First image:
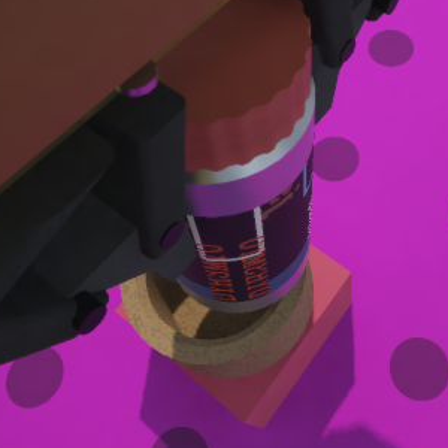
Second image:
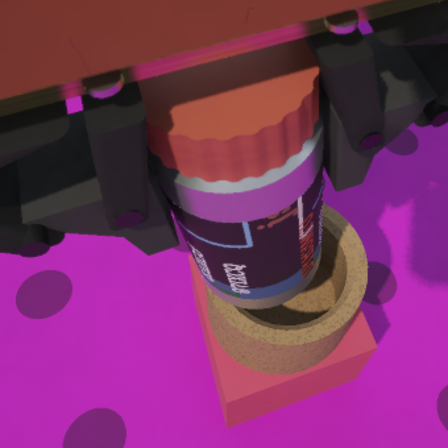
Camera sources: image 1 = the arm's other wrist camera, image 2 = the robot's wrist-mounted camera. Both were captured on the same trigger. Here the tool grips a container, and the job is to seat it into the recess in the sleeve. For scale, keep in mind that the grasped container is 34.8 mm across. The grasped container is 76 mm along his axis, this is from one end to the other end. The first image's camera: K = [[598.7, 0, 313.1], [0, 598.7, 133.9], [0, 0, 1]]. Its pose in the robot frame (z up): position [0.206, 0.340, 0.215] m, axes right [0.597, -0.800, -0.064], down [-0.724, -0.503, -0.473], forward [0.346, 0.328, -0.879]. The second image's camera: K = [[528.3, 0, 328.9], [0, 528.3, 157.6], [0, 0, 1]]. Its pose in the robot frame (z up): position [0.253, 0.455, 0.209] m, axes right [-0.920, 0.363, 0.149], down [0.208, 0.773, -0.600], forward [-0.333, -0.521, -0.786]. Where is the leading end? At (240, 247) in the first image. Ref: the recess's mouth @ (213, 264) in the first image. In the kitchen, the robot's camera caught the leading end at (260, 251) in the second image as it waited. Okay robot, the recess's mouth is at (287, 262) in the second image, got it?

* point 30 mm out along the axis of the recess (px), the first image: (183, 224)
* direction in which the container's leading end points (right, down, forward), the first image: [-0.02, 0.57, 0.82]
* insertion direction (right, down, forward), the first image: [0.06, 0.47, 0.88]
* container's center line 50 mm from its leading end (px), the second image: (240, 151)
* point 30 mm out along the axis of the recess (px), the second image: (298, 208)
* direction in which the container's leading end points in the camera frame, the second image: [-0.02, 0.57, 0.82]
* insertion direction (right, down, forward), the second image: [-0.15, 0.60, 0.79]
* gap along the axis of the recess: 3.5 mm
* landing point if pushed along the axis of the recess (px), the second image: (260, 257)
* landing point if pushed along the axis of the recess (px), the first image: (243, 251)
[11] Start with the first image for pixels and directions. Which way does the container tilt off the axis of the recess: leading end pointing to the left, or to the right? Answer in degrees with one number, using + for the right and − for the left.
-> -5
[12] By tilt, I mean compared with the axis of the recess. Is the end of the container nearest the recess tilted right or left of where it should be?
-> left
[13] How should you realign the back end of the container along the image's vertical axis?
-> Tilt it down
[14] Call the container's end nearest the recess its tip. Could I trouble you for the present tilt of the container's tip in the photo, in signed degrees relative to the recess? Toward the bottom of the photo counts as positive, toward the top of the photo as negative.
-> +6°
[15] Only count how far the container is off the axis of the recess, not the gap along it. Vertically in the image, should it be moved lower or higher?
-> Lower
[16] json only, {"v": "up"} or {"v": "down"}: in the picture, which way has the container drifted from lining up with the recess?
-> {"v": "up"}
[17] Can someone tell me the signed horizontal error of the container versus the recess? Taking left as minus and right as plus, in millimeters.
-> +7.5 mm
